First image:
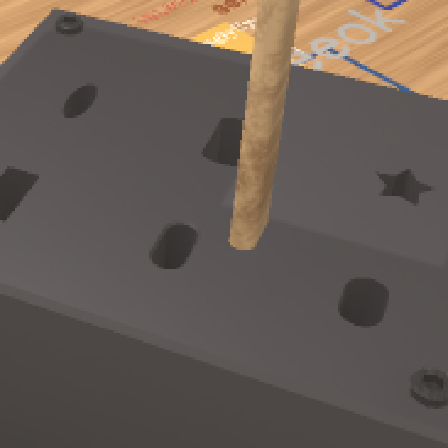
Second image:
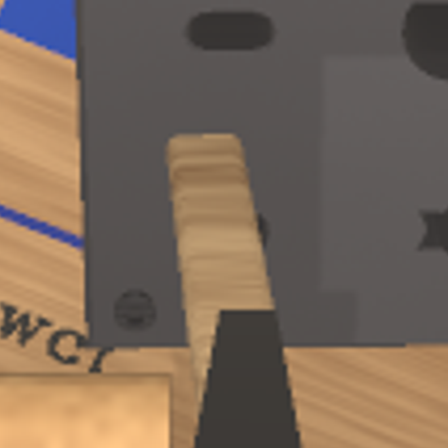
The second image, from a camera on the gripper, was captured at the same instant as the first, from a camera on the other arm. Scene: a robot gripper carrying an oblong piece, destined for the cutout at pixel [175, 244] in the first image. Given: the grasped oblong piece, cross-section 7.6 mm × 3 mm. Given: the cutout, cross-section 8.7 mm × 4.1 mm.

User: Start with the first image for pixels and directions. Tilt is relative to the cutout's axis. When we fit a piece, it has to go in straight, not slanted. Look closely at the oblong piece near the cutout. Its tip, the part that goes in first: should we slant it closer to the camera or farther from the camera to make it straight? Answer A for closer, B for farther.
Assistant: B
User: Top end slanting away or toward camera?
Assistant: away
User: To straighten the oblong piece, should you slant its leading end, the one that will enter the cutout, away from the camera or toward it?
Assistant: away
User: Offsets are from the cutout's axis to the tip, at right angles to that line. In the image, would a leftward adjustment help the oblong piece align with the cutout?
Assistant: Yes
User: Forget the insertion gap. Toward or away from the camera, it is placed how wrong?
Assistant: Too much toward the camera
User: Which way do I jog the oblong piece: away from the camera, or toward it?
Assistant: away
